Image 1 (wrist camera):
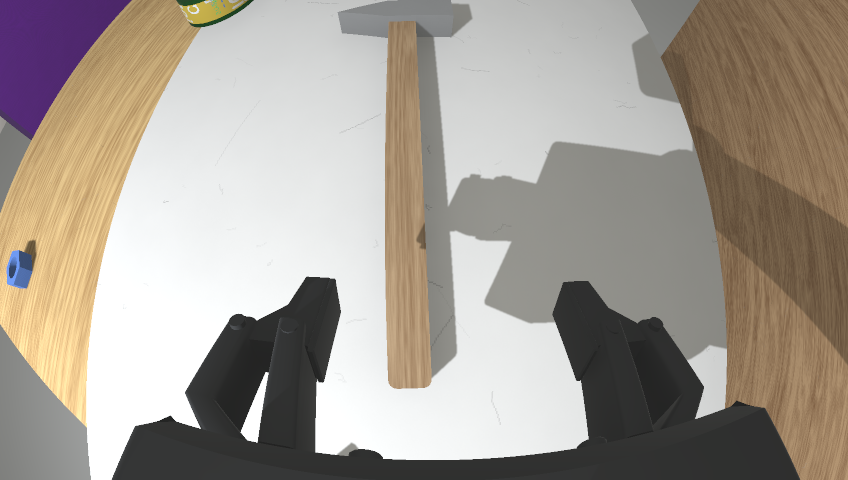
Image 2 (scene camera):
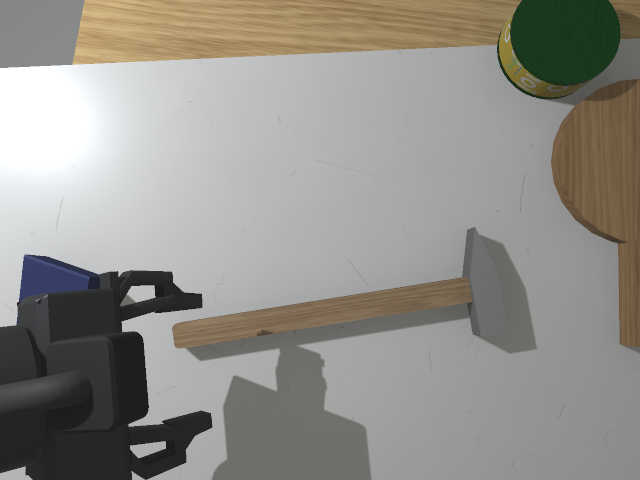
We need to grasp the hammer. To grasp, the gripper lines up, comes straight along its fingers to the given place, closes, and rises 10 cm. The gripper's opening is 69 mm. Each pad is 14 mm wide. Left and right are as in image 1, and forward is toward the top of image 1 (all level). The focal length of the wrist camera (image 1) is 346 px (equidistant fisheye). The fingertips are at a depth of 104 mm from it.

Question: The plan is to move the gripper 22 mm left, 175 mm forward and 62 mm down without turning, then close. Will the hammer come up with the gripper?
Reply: Yes.

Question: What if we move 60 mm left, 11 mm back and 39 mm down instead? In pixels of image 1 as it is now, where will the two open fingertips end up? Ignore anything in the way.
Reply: [231, 327] and [379, 339]

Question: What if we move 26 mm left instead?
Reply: [262, 292] and [478, 300]

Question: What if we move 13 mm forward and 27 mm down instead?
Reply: [355, 272] and [528, 275]

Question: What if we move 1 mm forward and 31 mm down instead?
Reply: [356, 304] and [528, 306]

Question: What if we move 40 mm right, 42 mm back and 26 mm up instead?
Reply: [484, 459] and [707, 415]

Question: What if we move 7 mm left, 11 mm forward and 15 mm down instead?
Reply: [330, 271] and [522, 275]

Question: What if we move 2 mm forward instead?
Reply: [338, 289] and [556, 292]
